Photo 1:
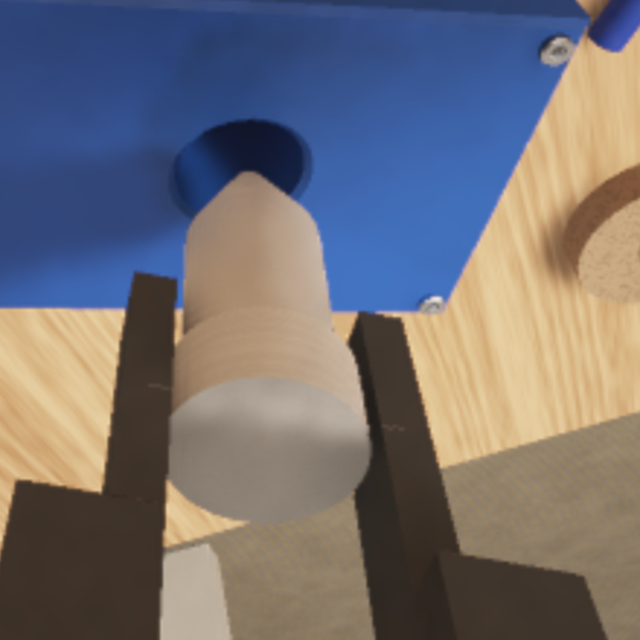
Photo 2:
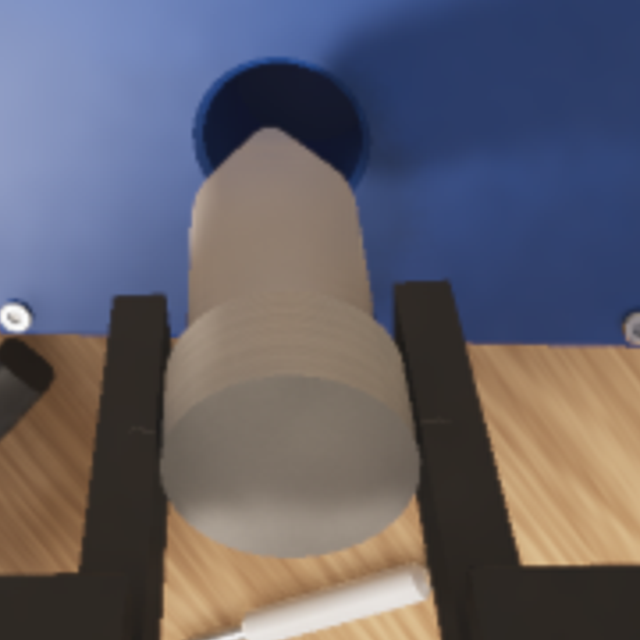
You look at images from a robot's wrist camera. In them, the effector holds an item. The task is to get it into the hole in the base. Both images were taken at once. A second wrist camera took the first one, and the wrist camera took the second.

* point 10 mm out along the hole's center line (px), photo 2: [270, 166]
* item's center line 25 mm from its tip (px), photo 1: [252, 256]
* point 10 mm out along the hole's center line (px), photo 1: [249, 210]
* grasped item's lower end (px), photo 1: [248, 184]
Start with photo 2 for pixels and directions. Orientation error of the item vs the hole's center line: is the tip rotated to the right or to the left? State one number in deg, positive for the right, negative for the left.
-13
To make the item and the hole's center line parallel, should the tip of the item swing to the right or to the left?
right
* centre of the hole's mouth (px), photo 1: [240, 176]
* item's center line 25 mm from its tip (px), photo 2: [274, 231]
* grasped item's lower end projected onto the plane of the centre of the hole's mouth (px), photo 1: [247, 178]
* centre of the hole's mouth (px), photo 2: [279, 141]
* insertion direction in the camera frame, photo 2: [0.28, -0.44, 0.86]
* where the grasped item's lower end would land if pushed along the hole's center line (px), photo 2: [271, 139]
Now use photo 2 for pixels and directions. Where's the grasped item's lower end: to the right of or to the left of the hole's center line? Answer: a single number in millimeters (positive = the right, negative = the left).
-1
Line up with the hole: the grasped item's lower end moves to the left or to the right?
right
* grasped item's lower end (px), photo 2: [269, 143]
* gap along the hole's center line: 2 mm
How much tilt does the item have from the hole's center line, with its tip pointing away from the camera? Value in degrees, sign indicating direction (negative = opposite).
-4
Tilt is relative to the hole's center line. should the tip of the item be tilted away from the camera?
yes
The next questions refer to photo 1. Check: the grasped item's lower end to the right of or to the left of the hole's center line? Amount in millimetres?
1 mm right
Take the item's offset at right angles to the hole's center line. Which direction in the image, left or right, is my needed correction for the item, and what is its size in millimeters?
Left, 1 mm
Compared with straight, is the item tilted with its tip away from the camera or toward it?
It's tilted with its tip away from the camera.
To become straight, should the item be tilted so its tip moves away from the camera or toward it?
It should be tilted so its tip moves toward the camera.
